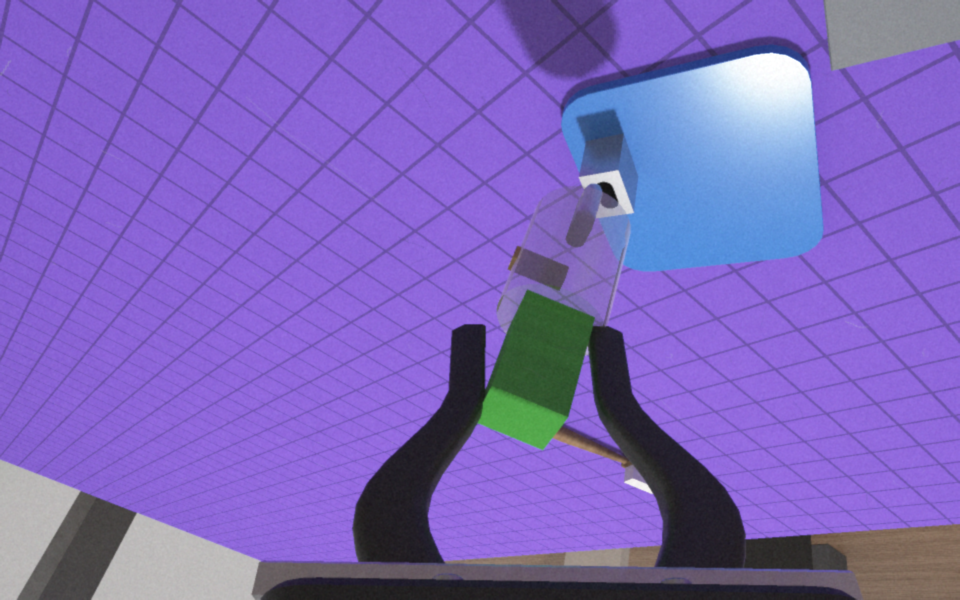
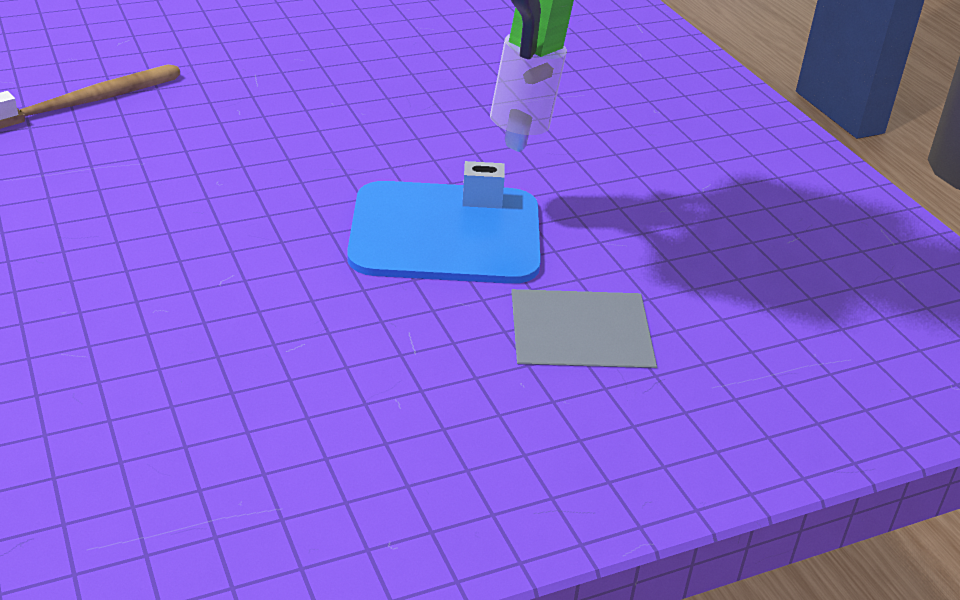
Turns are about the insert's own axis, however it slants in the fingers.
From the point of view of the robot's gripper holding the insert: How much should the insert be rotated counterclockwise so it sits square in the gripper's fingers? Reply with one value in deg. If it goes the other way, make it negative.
13

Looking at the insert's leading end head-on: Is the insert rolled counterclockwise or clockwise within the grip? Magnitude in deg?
Counterclockwise, 13°
